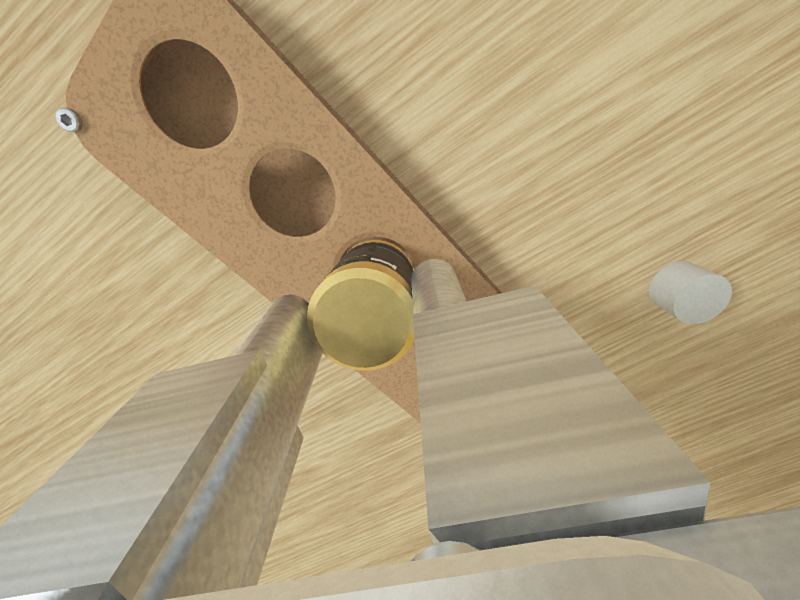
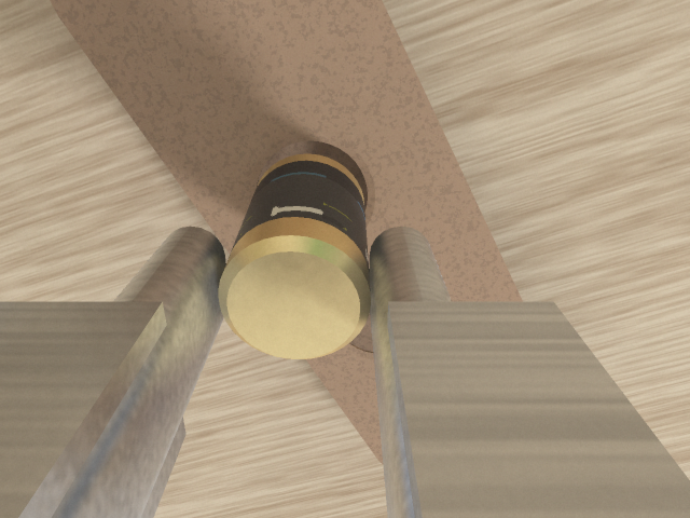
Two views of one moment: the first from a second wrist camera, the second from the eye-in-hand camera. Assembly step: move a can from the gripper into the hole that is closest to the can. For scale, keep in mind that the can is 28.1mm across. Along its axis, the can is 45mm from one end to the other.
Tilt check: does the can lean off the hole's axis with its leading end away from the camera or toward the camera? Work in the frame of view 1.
away

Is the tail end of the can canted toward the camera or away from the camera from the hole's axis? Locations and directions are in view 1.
toward

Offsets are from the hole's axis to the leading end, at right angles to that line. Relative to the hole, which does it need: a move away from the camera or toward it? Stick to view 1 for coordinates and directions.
away

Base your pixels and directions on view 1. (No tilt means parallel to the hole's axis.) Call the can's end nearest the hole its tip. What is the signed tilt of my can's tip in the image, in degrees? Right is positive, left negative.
2°

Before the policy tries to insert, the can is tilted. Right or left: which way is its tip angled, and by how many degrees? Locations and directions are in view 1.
Right, 2 degrees
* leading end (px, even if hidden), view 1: [376, 277]
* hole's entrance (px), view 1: [376, 275]
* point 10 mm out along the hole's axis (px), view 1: [375, 285]
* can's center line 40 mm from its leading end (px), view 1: [363, 317]
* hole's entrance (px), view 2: [311, 197]
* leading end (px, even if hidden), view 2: [309, 203]
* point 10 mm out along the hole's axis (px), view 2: [309, 210]
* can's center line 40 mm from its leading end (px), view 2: [296, 293]
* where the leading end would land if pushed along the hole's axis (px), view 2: [310, 199]
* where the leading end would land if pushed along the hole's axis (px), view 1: [377, 274]

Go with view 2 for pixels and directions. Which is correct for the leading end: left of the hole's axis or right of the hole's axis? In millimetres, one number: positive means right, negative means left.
0
